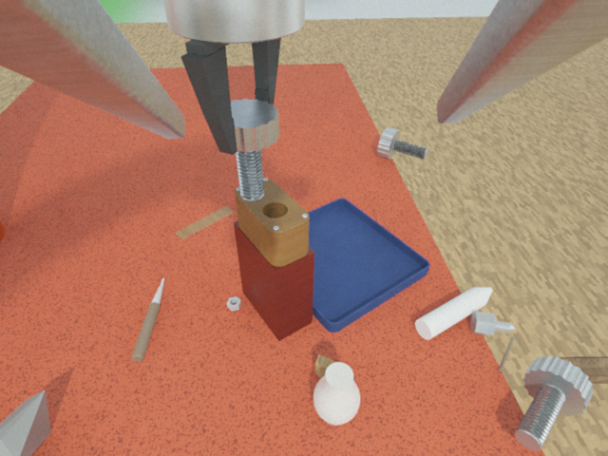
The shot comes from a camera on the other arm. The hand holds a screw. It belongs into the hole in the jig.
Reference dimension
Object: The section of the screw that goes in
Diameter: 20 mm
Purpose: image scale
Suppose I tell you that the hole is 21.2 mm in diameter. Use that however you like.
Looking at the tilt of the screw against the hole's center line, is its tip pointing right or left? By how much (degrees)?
0 degrees
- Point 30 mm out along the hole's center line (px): (273, 180)
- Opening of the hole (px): (275, 210)
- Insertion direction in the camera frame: [-0.01, 0.76, 0.65]
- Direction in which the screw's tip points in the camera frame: [-0.01, 0.76, 0.65]
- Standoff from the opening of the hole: 10.3 mm
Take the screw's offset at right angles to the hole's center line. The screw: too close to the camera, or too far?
Too far
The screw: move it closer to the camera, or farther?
Closer
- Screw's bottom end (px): (252, 194)
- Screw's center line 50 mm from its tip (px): (247, 140)
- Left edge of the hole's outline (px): (262, 210)
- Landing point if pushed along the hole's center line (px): (253, 204)
